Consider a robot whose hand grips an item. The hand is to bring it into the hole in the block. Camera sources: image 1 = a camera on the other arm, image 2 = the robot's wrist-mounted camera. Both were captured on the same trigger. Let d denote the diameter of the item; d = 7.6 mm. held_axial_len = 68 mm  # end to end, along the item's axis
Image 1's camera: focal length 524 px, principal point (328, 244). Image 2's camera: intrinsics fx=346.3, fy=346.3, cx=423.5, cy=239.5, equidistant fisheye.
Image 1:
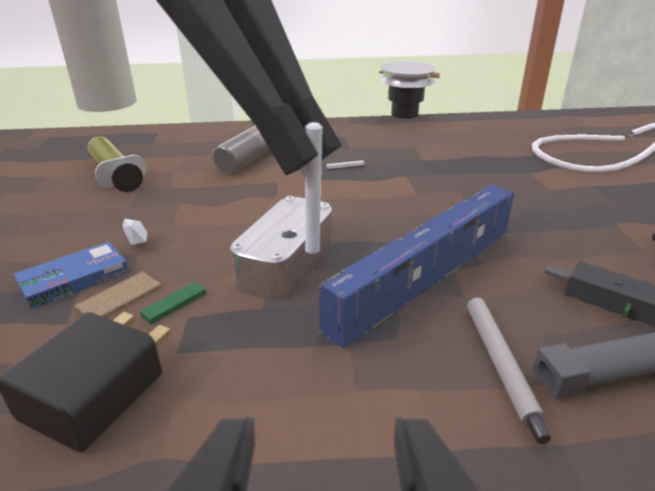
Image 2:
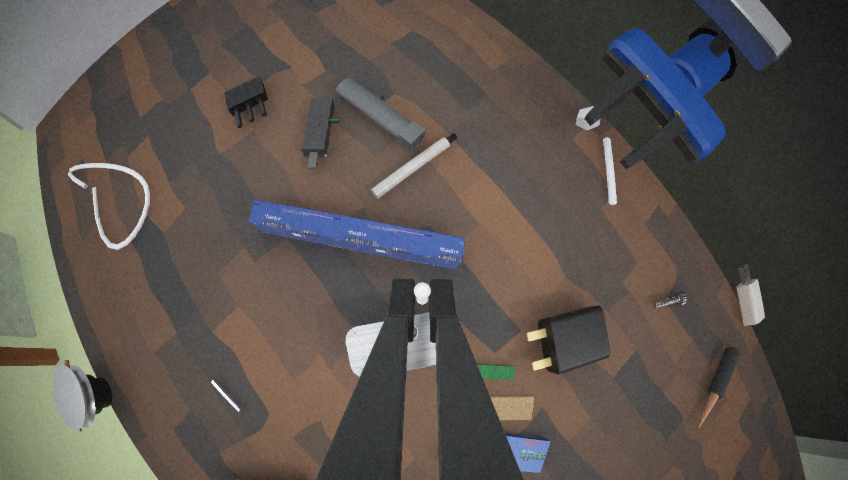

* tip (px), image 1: (312, 251)
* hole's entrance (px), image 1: (289, 234)
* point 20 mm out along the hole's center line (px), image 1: (287, 202)
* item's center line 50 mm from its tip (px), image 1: (313, 161)
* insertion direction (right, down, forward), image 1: [0.01, 0.85, 0.53]
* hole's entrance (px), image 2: (410, 332)
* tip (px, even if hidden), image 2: (422, 298)
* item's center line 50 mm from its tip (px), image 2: (422, 293)
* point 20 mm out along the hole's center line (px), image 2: (411, 333)
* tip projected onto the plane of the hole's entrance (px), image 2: (422, 298)
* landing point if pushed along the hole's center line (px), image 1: (312, 252)

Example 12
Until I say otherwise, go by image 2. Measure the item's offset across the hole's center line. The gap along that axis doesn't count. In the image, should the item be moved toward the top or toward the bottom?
Bottom

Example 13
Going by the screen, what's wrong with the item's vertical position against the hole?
It's high

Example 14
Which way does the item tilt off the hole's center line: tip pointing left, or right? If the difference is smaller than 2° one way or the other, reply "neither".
right

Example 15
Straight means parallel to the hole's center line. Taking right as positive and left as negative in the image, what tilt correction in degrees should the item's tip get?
-4.0°

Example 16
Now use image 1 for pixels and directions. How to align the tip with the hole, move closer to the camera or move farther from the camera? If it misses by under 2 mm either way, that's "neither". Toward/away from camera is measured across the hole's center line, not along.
farther

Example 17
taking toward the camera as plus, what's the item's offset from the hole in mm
+19.9 mm
